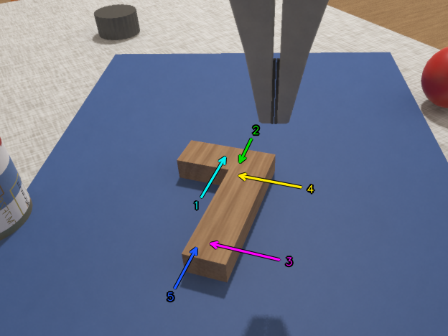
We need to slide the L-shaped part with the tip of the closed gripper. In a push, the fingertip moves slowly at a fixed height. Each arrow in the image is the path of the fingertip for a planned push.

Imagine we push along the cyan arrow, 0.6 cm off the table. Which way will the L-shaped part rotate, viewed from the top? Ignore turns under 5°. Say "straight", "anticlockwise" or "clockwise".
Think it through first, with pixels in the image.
The push goes from [201, 197] to [224, 157].
In the image, it goes mostly up.
The center of mass is at [227, 193].
The push's line passes left of the center of mass.
Pushing up, left of the center of mass, turns it clockwise.
Answer: clockwise
